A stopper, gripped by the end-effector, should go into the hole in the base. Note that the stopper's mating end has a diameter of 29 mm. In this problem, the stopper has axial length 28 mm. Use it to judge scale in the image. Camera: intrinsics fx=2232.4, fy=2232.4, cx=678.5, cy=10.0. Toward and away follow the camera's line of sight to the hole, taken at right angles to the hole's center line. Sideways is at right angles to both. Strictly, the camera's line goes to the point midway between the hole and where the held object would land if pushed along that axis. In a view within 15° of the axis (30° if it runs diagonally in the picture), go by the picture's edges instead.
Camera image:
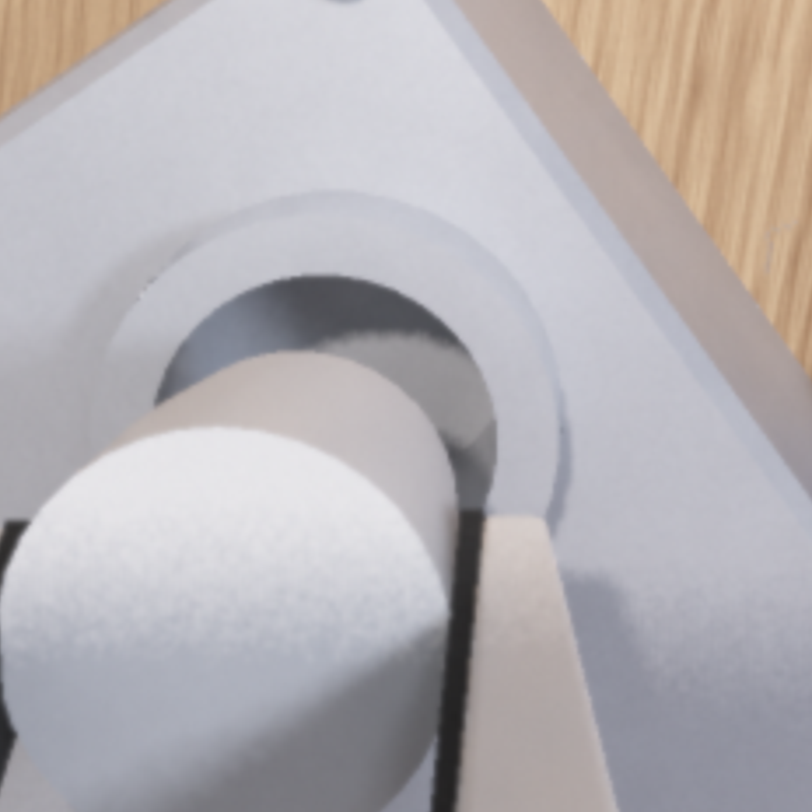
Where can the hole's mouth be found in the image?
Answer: (324, 441)
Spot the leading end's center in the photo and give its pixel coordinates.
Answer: (300, 503)
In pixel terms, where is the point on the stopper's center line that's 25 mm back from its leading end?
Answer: (233, 630)
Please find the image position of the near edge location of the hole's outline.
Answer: (385, 286)
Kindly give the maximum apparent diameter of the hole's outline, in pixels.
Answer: 347 px
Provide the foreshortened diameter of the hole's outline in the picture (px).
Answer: 328 px
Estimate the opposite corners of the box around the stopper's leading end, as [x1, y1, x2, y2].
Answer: [145, 352, 455, 651]
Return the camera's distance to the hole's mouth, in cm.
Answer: 19.6 cm
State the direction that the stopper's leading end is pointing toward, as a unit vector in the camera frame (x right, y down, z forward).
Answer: [0.01, -0.13, 0.99]
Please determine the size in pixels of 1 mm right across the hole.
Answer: 11.8
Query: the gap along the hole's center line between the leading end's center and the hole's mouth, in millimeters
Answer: 13.3 mm
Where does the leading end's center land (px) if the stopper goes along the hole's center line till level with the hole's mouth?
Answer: (323, 444)
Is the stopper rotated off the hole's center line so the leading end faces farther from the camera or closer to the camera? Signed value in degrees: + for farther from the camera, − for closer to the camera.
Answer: 1
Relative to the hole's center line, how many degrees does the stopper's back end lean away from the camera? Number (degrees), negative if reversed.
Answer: -1
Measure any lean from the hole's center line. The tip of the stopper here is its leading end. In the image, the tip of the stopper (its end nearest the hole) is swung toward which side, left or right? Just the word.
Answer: right
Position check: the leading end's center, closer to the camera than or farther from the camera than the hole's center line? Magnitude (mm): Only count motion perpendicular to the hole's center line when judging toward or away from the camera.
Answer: Farther, 0.2 mm
